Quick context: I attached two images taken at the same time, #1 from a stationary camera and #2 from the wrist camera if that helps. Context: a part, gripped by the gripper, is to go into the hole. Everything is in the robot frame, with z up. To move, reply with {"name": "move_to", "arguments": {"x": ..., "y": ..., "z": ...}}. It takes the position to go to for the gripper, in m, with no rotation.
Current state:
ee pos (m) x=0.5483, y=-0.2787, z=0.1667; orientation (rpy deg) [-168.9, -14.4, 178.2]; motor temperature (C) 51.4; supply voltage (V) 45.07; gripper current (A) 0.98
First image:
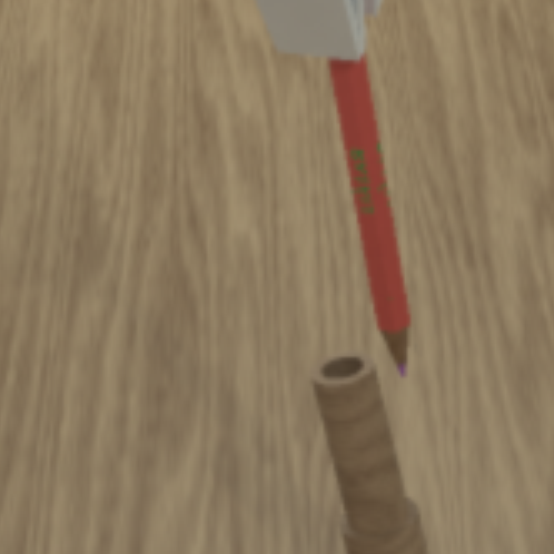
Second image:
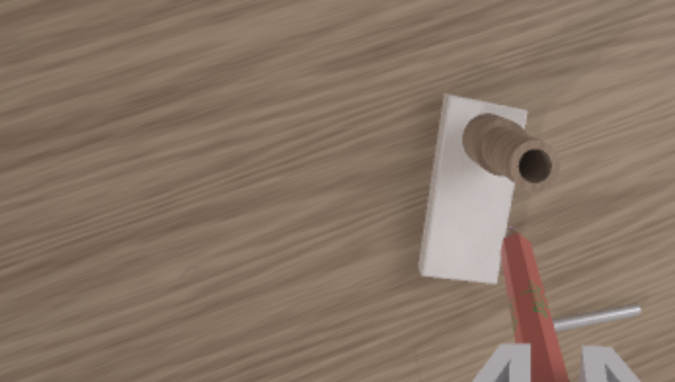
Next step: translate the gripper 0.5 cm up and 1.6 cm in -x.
{"name": "move_to", "arguments": {"x": 0.5323, "y": -0.2787, "z": 0.1717}}
